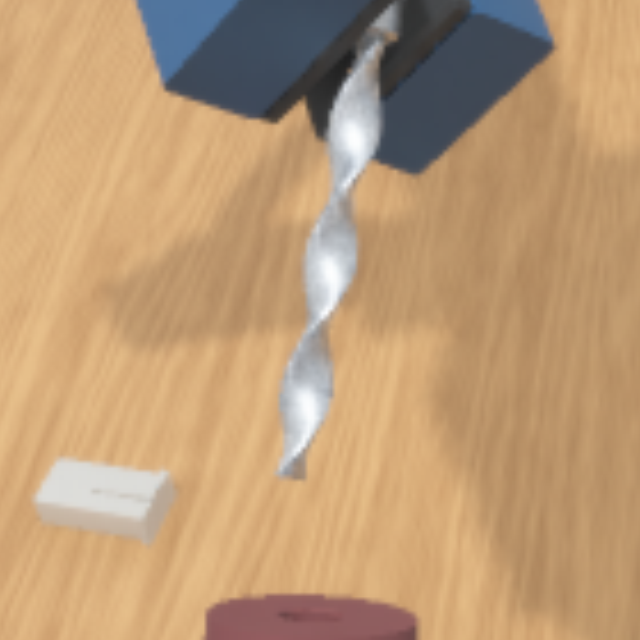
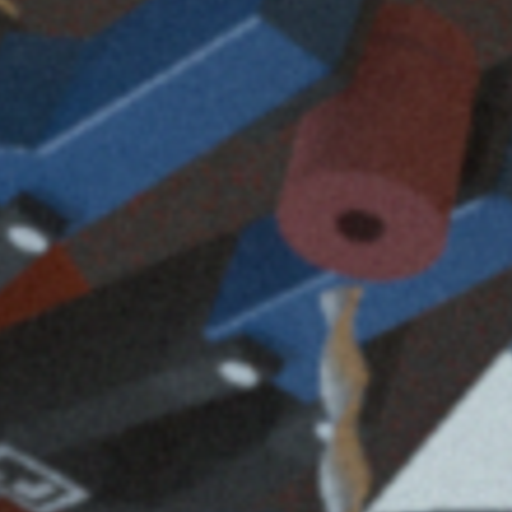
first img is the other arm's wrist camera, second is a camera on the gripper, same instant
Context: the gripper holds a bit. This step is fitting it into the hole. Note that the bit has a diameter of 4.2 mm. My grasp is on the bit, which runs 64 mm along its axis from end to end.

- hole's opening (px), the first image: [311, 615]
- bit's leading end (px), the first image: [290, 478]
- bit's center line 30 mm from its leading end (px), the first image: [359, 104]
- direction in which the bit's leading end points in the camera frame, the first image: [-0.18, 0.98, 0.00]
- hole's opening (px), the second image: [361, 228]
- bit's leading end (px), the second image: [342, 292]
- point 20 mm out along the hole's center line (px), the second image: [322, 396]
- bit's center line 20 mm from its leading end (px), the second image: [345, 477]
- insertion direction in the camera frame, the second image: [0.20, -0.78, 0.59]
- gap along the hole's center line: 10 mm
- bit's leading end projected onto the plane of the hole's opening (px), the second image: [361, 207]
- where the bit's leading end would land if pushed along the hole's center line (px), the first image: [286, 608]

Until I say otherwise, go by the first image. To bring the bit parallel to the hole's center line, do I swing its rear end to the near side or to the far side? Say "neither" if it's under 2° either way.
near side

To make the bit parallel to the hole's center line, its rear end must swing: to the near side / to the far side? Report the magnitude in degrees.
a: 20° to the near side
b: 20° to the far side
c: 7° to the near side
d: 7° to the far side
c

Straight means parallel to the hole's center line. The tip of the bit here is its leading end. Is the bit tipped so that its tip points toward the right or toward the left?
Its tip points toward the left.

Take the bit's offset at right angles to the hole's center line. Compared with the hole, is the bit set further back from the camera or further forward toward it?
Further back

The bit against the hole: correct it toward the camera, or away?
toward the camera
